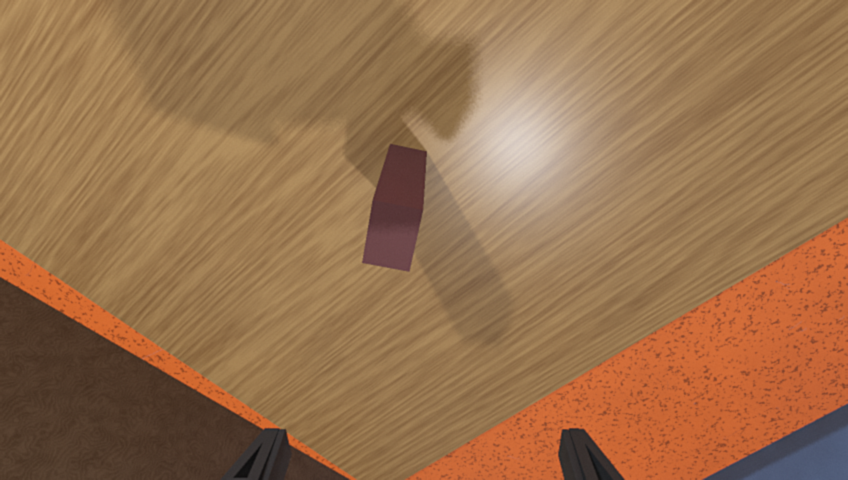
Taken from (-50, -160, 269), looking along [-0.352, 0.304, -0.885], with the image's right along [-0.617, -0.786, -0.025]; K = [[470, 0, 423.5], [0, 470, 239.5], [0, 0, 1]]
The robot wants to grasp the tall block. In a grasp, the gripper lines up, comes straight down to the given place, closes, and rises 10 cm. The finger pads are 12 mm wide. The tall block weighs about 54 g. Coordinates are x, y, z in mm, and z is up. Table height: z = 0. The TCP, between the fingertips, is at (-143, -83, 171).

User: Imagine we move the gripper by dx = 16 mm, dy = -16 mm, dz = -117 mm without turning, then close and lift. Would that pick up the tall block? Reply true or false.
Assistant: true

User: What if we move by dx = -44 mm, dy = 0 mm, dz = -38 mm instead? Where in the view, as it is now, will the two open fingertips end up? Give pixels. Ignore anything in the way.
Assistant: (391, 422) and (593, 422)

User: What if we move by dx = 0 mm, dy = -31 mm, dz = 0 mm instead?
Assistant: (365, 397) and (656, 396)

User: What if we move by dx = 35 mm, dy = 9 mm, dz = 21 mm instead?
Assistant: (136, 448) and (469, 449)

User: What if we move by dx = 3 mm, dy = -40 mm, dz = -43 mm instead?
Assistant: (394, 290) and (626, 288)

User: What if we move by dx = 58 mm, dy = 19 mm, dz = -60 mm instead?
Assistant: (190, 247) and (400, 245)

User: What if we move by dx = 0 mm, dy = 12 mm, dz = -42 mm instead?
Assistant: (297, 364) and (506, 363)

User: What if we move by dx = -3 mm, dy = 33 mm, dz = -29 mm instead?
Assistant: (255, 416) and (468, 416)

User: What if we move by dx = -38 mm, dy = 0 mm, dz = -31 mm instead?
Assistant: (381, 427) and (591, 428)
